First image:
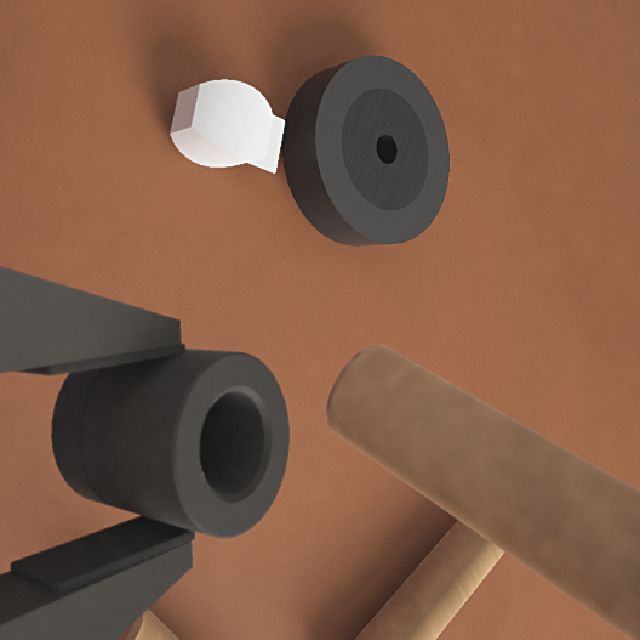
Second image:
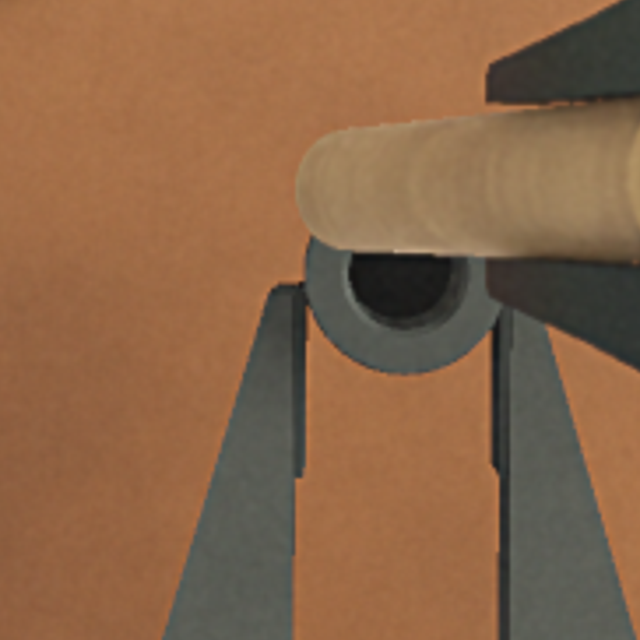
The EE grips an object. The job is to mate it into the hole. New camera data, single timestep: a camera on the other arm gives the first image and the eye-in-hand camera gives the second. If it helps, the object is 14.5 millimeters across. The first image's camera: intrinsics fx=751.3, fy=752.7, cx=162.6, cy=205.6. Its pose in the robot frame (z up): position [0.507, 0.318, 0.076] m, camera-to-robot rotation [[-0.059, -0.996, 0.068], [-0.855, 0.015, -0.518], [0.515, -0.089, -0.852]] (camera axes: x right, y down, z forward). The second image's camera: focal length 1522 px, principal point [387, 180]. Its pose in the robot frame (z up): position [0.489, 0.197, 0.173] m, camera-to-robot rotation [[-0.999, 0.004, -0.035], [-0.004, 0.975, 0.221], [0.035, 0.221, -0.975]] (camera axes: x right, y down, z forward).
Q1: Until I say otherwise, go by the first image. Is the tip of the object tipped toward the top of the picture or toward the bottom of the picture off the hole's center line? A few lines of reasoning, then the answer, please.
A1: Tip at [353, 385]
30 mm back along its center line: [562, 516]
If it were straight, that would be at [579, 405]
The difference has a component of 114.3 px toward the bottom of the picture
At about 8.9 px/mm, that's 114.3 / 8.9 = 12.8 mm
Its rear end leans asin(12.8 / 30) = 25° that way, so its tip points toward the top of the picture
=> Up

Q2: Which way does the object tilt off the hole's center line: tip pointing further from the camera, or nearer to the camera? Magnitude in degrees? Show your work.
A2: If it were straight, the object would be seen about 58° from end-on
It's seen about 67° from end-on
Its rear end leans 67 - 58 = 9° further from the camera, so its tip points nearer to the camera
=> Nearer, 9 degrees

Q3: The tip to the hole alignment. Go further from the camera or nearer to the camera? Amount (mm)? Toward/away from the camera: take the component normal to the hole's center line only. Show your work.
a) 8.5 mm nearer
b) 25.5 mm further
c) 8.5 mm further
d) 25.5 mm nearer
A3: Tip at [353, 385], hole at [237, 443]
Gap along the axis ≈ 13.5 mm
Pushed straight in, it lands at [278, 378]
Its miss has a component of 34.9 px further from the camera
Scale that way ≈ 4.12 px/mm
Offset = 34.9 / 4.12 = 8.5 mm
=> a

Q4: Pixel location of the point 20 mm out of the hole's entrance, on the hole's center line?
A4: [357, 464]

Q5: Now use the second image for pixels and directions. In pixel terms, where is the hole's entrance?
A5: [405, 273]

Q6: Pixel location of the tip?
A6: [346, 189]

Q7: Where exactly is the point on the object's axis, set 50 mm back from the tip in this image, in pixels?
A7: [594, 181]

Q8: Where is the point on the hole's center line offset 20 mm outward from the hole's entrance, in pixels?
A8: [413, 282]

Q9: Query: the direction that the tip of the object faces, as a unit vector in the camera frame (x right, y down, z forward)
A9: [-0.48, 0.02, 0.88]

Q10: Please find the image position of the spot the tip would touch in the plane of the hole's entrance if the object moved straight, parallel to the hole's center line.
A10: [345, 190]
